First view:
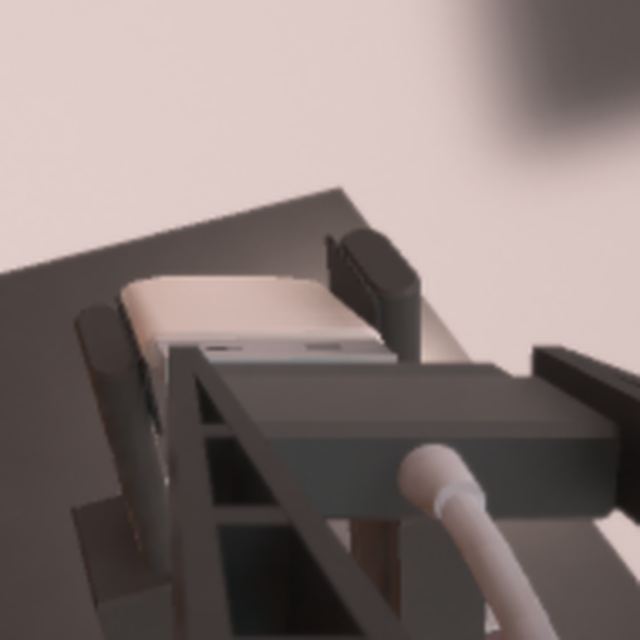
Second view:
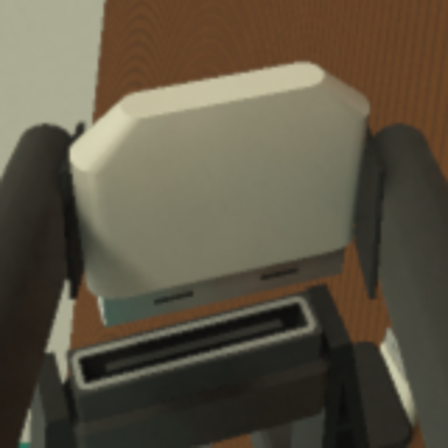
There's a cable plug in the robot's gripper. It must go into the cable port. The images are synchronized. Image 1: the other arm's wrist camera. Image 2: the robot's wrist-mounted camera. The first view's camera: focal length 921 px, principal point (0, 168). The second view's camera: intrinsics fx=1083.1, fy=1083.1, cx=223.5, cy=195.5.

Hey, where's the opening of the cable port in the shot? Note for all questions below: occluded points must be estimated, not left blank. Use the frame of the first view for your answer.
(345, 392)
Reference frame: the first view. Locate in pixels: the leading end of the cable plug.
(280, 369)
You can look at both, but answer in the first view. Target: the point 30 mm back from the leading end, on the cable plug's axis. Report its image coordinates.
(223, 299)
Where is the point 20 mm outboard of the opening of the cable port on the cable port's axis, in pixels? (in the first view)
(296, 343)
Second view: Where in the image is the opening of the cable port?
(194, 341)
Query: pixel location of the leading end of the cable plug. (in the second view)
(222, 290)
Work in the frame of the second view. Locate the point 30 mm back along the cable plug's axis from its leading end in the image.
(223, 128)
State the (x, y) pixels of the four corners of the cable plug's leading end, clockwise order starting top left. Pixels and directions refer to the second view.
(98, 306), (332, 253), (342, 274), (105, 328)
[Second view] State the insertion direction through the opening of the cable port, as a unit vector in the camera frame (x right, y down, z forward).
[0.01, 0.65, 0.76]
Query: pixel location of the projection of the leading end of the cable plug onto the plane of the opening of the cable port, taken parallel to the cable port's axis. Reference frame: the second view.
(224, 347)
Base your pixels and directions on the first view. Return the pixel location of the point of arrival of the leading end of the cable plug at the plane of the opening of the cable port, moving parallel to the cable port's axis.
(315, 408)
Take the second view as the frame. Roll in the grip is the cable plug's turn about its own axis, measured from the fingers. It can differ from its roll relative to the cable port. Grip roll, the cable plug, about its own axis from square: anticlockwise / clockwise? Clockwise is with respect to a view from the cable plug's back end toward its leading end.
anticlockwise
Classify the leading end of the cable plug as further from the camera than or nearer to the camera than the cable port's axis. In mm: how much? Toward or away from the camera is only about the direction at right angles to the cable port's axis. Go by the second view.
nearer, 1 mm
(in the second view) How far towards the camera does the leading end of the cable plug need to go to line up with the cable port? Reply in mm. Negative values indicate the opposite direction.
-1
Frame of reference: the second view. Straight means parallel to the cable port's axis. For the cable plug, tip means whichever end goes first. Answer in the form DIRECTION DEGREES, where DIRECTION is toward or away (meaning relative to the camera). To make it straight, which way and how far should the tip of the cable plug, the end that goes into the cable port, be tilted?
away 5
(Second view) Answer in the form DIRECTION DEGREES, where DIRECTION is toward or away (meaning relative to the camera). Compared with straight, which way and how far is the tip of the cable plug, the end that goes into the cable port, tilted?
toward 5
